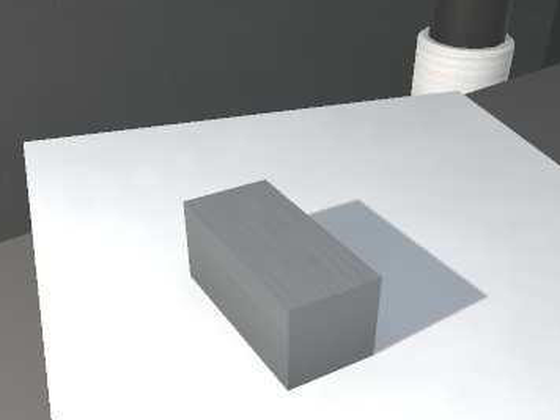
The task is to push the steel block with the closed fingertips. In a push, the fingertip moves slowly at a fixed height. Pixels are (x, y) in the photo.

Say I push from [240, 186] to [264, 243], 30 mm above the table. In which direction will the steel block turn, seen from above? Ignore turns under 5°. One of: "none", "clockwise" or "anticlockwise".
none
